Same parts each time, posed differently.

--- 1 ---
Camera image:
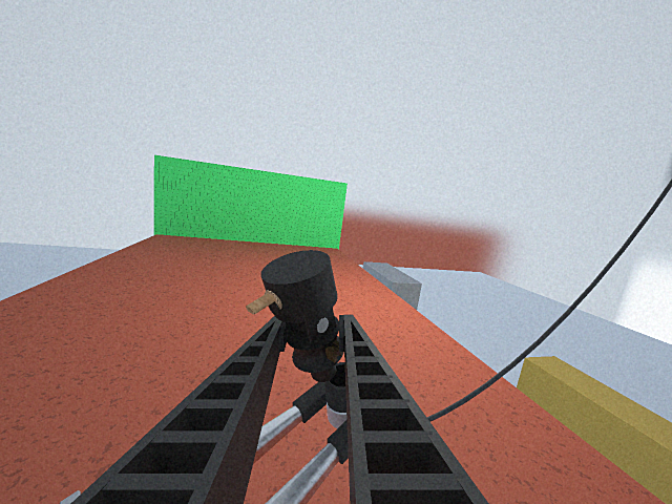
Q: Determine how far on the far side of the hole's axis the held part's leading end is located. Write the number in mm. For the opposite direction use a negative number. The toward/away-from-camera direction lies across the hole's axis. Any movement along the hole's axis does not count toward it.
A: -0.6
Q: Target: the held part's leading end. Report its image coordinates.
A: (324, 372)
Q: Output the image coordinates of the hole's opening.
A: (342, 375)
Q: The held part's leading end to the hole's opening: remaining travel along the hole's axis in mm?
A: 3.3 mm

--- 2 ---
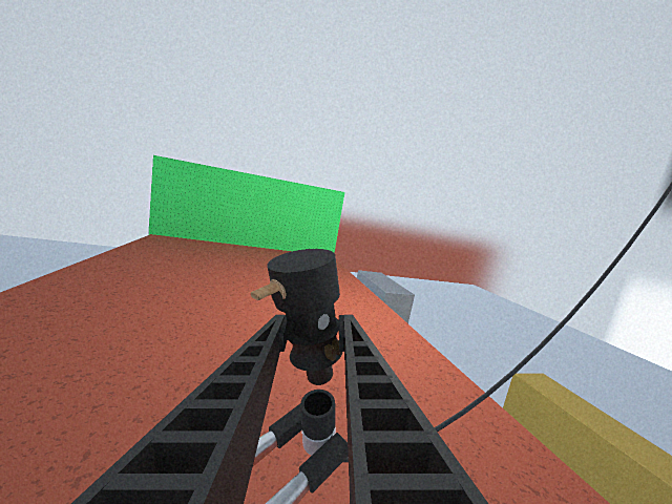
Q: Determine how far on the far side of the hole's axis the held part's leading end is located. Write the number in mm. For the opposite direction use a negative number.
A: -2.8
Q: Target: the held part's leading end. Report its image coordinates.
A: (320, 375)
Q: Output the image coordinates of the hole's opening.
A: (317, 402)
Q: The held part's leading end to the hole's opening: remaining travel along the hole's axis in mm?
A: 18.9 mm

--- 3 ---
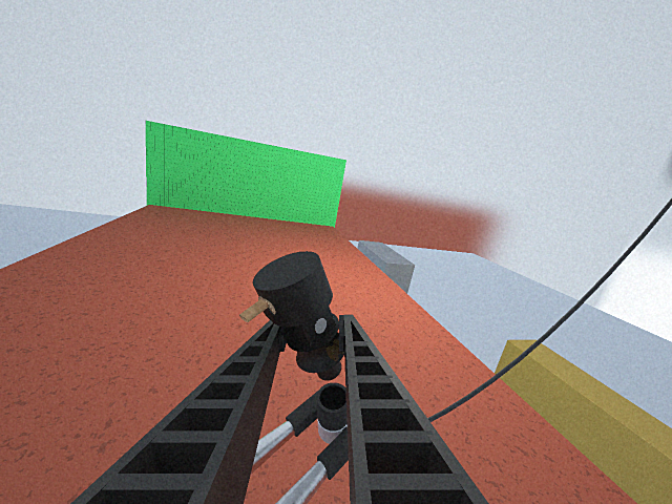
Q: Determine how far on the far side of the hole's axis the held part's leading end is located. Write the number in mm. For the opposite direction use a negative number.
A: -1.6
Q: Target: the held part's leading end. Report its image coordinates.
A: (329, 370)
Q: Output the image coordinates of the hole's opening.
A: (333, 396)
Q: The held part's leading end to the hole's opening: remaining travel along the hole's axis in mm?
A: 20.5 mm

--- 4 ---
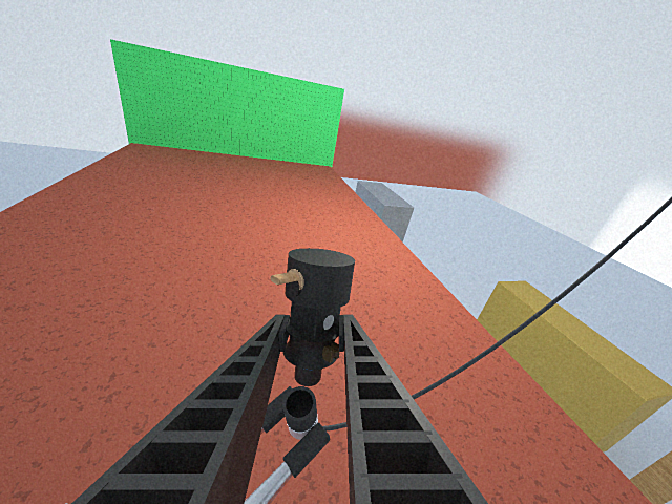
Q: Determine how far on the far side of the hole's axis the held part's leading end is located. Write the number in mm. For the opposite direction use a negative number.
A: -1.5
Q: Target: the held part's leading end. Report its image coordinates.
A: (307, 377)
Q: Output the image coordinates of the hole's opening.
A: (299, 402)
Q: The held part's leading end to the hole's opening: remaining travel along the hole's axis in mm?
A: 25.8 mm

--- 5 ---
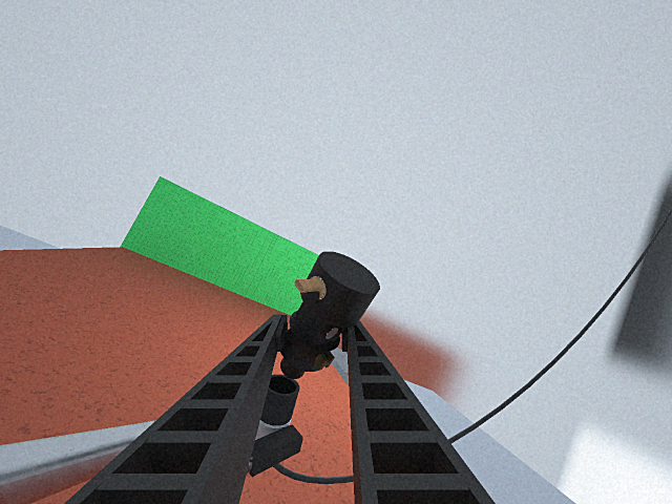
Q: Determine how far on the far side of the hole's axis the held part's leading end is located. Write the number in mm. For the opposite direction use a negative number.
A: -0.2
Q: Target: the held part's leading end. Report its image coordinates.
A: (291, 368)
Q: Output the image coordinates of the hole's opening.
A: (282, 384)
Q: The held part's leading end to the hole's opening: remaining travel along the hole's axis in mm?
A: 8.7 mm

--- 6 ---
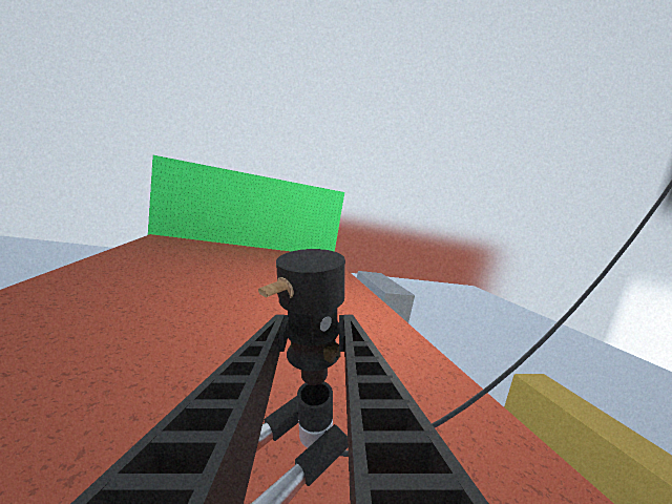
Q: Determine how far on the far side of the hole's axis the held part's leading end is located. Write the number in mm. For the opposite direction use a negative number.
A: 0.0
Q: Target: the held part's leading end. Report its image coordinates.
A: (314, 375)
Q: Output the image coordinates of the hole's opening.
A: (315, 393)
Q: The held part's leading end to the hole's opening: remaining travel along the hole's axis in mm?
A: 10.3 mm

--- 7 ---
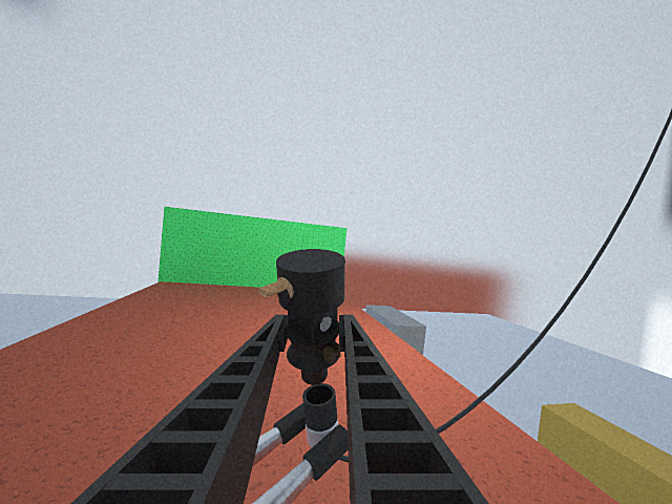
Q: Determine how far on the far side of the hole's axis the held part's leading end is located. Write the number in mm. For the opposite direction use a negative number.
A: -10.8
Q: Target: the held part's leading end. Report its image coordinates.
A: (314, 375)
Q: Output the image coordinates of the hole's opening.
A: (319, 394)
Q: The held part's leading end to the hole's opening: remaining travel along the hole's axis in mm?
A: 18.1 mm

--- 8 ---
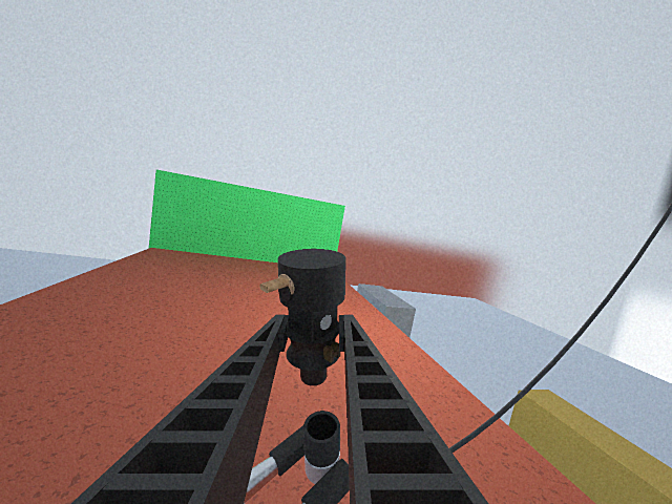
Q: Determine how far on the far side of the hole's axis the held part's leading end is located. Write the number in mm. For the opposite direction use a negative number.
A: 5.2
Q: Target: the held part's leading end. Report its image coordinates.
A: (313, 376)
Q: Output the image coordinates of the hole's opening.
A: (321, 425)
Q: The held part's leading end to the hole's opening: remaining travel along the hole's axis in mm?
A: 22.7 mm
